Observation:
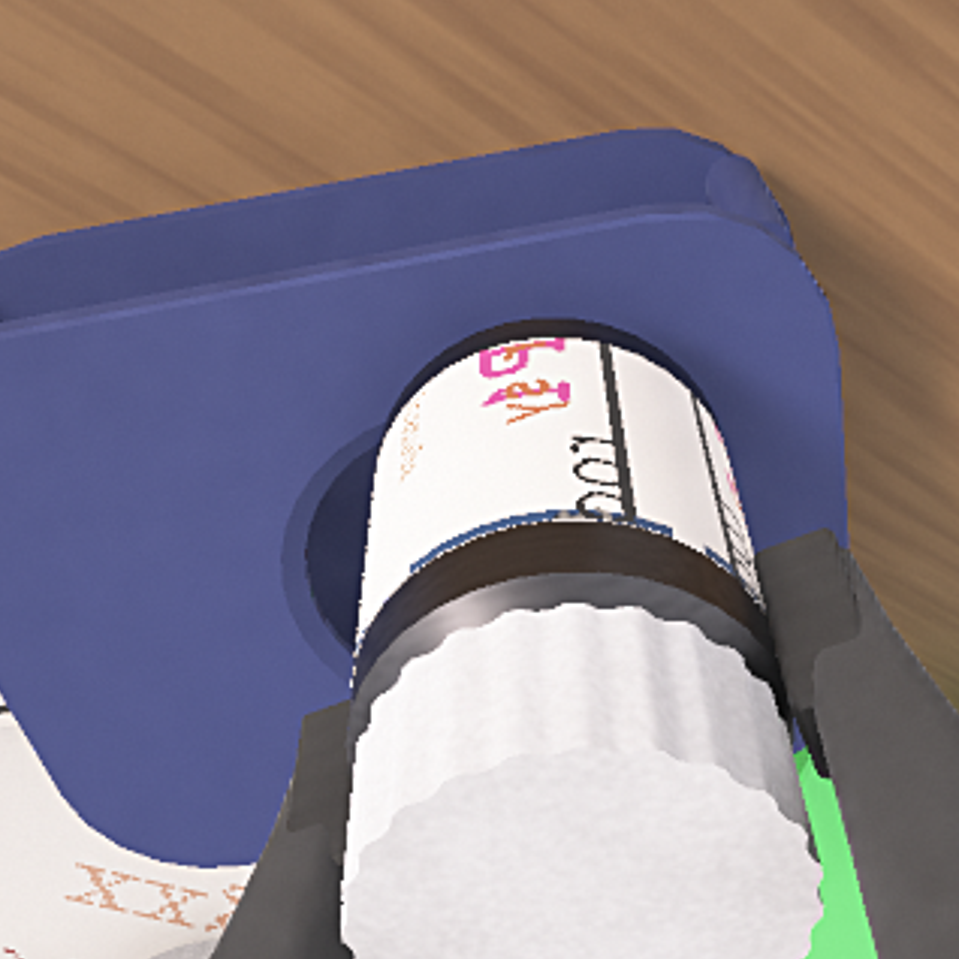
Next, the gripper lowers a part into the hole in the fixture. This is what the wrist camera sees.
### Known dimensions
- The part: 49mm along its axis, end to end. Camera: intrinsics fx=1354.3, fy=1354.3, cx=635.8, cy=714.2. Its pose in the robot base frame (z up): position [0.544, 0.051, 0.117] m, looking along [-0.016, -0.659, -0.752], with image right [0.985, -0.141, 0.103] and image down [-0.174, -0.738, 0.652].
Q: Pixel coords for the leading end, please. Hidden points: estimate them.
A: (552, 468)
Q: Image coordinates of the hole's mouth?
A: (479, 578)
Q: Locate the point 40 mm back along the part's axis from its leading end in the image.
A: (577, 807)
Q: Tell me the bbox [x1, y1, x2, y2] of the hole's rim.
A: [304, 426, 648, 707]
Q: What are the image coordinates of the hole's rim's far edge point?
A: (490, 707)
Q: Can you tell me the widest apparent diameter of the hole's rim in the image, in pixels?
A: 344 px
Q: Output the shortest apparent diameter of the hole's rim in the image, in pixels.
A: 281 px
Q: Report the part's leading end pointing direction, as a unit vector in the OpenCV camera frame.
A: [-0.08, -0.66, 0.75]
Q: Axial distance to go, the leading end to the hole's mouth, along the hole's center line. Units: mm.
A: 3.7 mm
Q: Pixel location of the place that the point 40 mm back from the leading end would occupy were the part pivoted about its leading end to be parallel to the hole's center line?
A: (588, 803)
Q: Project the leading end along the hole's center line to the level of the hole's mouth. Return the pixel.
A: (549, 446)
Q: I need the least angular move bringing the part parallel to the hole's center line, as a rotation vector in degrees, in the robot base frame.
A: [0, 1, 0]
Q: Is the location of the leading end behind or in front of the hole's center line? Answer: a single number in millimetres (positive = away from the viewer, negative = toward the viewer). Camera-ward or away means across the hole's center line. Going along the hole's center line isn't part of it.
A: -13.3
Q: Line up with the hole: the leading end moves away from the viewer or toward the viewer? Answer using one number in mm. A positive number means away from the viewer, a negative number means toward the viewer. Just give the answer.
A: 13.3
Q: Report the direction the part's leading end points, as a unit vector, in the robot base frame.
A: [0.02, 0.00, -1.00]
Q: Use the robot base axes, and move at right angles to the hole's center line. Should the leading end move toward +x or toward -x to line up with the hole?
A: -x
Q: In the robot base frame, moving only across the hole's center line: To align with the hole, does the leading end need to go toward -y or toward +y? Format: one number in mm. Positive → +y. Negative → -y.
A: -12.2
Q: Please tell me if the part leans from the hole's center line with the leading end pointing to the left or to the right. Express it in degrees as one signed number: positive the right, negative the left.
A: 1.0
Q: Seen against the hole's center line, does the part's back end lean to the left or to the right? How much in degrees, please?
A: Left, 1.0°
